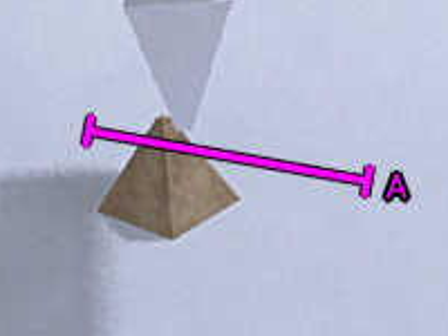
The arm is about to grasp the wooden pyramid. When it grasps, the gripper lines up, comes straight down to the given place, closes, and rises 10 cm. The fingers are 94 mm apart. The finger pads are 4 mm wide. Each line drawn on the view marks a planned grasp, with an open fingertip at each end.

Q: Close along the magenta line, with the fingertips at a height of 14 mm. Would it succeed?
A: No
